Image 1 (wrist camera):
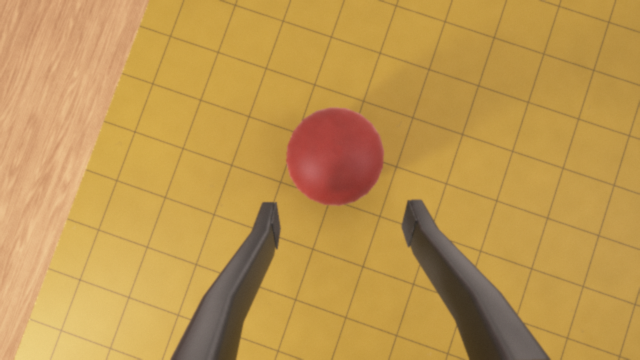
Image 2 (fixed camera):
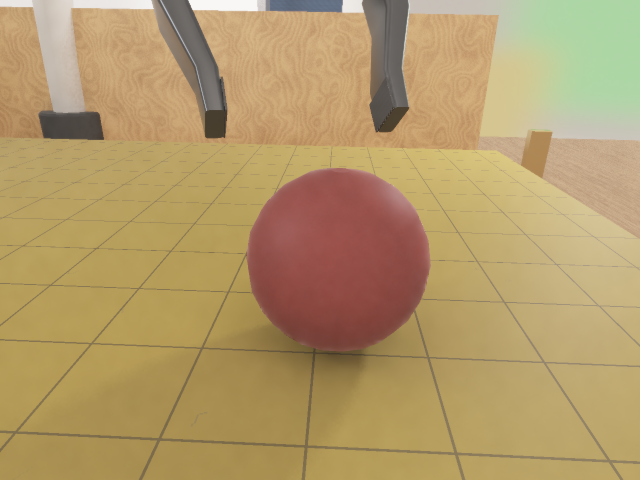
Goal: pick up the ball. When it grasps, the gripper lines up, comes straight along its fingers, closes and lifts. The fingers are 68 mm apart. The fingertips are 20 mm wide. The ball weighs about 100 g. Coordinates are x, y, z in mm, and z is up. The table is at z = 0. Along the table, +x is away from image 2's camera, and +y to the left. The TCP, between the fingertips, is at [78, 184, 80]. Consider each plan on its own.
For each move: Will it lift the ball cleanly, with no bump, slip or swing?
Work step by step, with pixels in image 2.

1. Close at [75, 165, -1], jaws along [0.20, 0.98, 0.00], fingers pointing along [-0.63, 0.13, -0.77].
Open fingertips: [279, 287] and [419, 304]
Their height above the table: -1 mm
Way in: a finger hits the table at [424, 290].
Answer: No.

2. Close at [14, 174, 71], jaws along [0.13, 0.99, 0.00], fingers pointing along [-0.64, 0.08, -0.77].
Open fingertips: [224, 179] and [459, 192]
Their height above the table: 71 mm
Way in: clear.
Between the pads: nothing. They close 4 mm to the side of it.
Answer: No.
